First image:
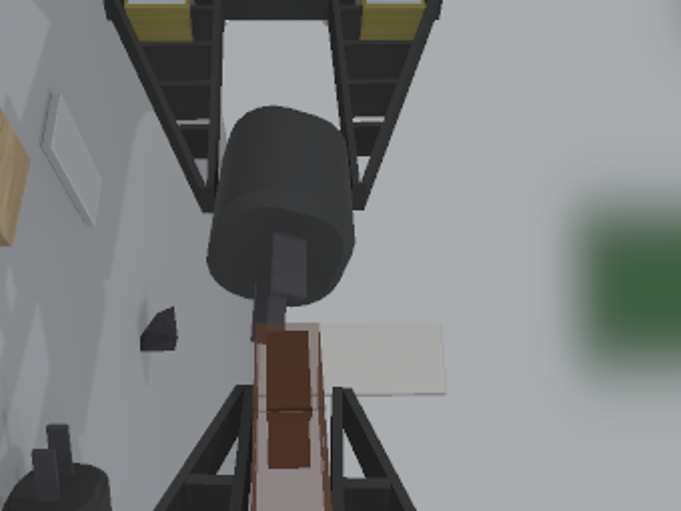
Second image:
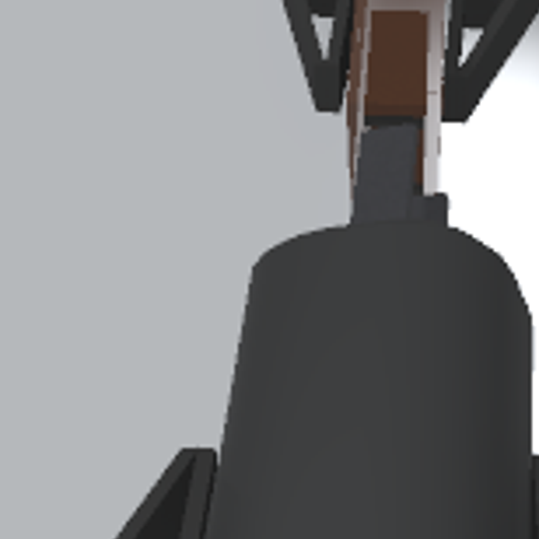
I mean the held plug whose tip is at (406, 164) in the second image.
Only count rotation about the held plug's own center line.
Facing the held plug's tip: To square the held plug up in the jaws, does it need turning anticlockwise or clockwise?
anticlockwise
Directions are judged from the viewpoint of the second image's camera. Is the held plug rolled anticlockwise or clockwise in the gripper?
anticlockwise
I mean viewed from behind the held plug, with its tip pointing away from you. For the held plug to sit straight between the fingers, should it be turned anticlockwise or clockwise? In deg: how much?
18° clockwise
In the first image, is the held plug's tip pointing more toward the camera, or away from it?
toward
